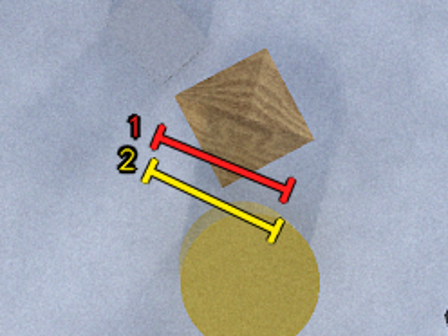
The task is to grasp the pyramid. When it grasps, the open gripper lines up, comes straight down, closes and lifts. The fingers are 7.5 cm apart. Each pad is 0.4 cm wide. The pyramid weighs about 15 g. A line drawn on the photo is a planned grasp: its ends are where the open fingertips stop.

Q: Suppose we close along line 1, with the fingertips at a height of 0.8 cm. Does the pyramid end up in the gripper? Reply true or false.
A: false
